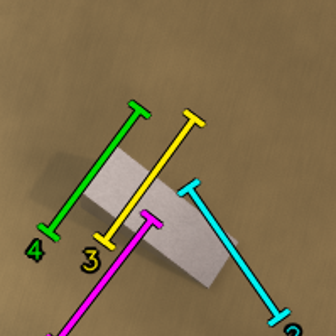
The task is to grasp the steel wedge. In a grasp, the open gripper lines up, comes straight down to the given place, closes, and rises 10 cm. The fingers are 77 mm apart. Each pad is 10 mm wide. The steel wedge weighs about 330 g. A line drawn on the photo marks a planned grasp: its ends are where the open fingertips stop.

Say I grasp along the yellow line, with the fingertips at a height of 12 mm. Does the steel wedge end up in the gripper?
Yes
